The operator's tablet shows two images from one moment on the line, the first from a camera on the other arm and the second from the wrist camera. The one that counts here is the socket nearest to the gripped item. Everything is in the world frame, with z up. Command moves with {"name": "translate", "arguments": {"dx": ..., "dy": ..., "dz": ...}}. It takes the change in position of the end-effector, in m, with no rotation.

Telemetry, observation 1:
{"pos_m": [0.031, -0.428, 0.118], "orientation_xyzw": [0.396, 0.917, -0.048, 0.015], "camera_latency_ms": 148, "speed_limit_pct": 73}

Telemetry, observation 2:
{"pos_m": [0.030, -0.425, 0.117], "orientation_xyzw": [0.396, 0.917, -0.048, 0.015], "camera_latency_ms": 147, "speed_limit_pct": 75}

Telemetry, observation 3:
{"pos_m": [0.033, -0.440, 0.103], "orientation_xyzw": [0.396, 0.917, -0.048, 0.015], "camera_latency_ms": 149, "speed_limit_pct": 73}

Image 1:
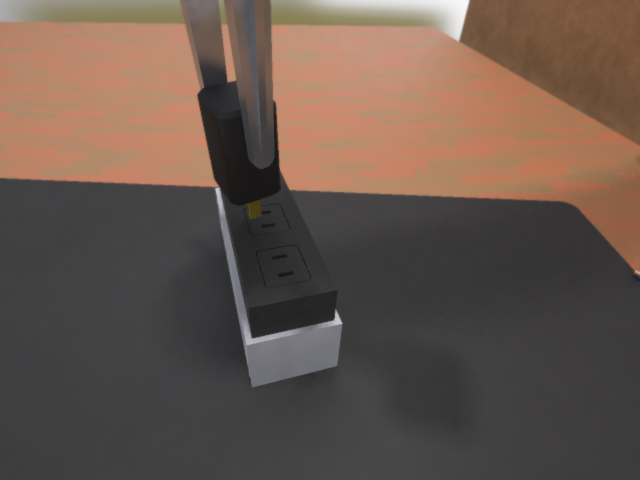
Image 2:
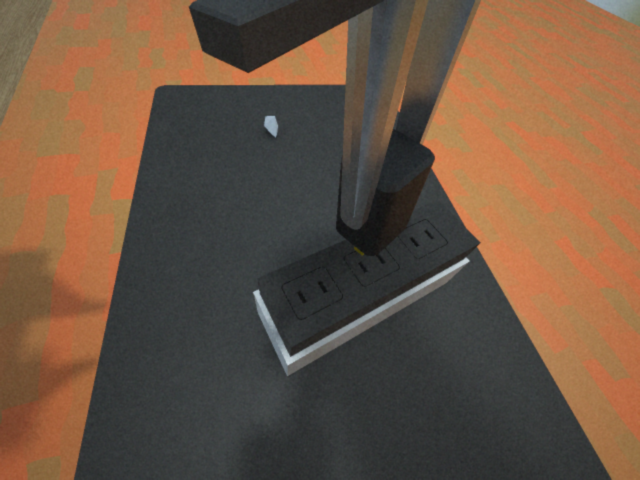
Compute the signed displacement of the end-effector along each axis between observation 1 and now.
[0.002, -0.012, -0.015]
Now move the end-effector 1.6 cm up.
{"name": "translate", "arguments": {"dx": 0.000, "dy": 0.000, "dz": 0.016}}
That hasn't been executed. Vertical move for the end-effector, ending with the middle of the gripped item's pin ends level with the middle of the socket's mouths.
{"name": "translate", "arguments": {"dx": 0.000, "dy": 0.000, "dz": -0.007}}
